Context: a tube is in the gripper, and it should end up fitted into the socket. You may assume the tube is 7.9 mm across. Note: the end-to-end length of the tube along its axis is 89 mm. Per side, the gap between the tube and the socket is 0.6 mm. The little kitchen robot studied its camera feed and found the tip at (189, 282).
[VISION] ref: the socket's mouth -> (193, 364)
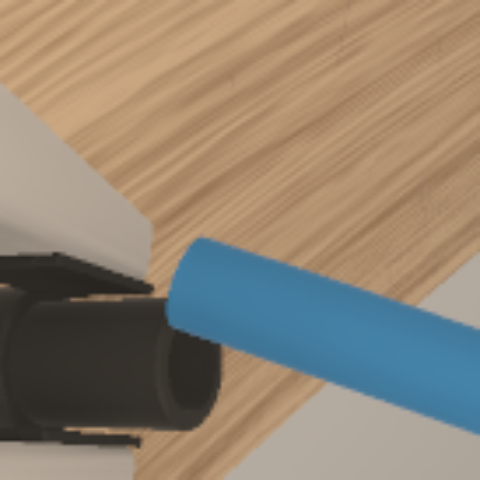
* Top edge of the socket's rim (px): (194, 315)
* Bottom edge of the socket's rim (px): (193, 413)
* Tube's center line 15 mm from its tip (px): (355, 338)
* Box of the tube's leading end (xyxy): [167, 236, 211, 328]
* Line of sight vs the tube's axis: 69 deg
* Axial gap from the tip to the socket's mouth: 4.5 mm
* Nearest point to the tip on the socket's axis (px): (236, 365)
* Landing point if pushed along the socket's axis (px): (144, 283)

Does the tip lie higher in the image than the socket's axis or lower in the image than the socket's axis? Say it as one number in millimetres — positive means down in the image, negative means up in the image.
-7.1

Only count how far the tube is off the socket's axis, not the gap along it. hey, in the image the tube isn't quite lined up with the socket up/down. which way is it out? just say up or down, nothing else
up

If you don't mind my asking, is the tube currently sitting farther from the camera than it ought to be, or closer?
closer

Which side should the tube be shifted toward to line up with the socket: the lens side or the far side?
the far side

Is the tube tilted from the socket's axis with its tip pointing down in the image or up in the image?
Up

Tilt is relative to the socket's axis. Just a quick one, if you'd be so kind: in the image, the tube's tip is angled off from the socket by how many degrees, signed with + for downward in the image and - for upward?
-18°

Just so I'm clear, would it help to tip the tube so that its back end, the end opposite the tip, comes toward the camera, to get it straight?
Yes

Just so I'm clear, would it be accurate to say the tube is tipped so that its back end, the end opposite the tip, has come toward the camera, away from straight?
No
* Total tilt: 20 deg
